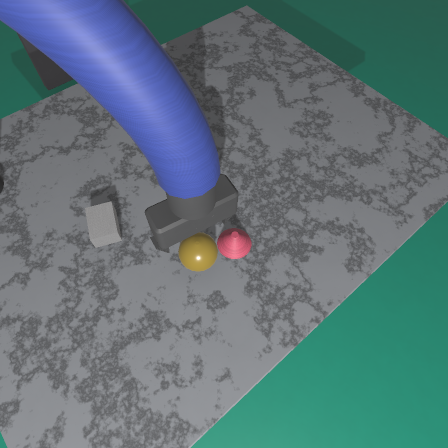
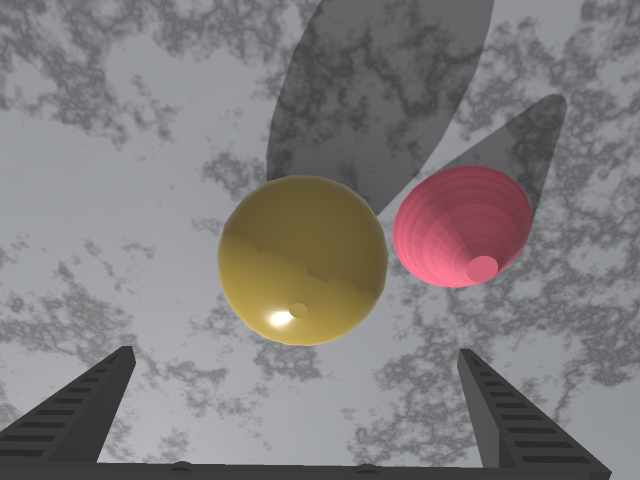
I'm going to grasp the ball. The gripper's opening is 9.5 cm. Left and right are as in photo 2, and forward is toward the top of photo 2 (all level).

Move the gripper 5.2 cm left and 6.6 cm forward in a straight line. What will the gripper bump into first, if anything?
Nothing
